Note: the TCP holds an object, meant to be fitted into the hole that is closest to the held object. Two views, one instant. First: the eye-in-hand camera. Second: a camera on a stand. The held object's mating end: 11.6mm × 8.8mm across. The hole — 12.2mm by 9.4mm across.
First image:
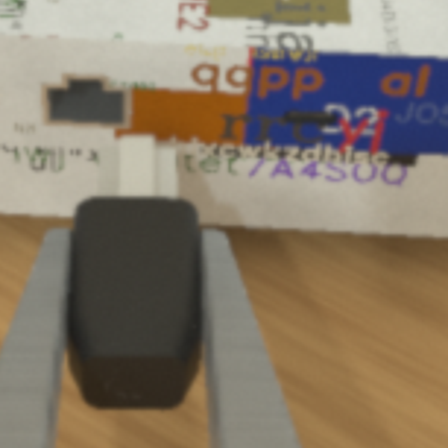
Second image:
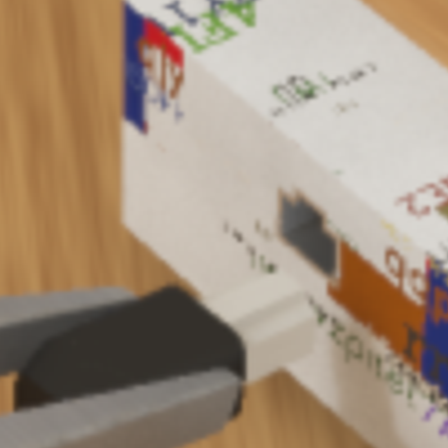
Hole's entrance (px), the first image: (86, 106)
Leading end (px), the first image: (137, 162)
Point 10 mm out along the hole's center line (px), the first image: (80, 151)
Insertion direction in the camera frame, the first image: [0.06, -0.71, 0.70]
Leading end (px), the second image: (289, 310)
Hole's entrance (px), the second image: (308, 237)
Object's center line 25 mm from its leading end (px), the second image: (147, 376)
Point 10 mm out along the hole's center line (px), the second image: (250, 265)
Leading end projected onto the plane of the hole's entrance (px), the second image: (346, 282)
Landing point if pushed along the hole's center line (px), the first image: (141, 118)
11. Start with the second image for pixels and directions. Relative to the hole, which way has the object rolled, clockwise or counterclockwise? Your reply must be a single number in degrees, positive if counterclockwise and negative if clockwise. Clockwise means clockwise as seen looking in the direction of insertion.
0
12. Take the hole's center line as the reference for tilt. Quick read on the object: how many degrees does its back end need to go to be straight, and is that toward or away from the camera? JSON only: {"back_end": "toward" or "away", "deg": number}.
{"back_end": "away", "deg": 6}
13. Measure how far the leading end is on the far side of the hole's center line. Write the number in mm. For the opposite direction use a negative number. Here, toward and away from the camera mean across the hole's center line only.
-4.4
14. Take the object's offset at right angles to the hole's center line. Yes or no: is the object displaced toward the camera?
Yes
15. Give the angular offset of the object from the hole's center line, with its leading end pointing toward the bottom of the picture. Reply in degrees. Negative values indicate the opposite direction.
1
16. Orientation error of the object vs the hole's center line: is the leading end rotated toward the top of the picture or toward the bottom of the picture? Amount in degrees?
Down, 1°
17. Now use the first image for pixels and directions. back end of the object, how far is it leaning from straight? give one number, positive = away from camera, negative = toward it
-5°
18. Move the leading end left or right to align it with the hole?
Left
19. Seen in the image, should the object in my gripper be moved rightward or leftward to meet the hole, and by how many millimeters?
Leftward, 8.8 mm
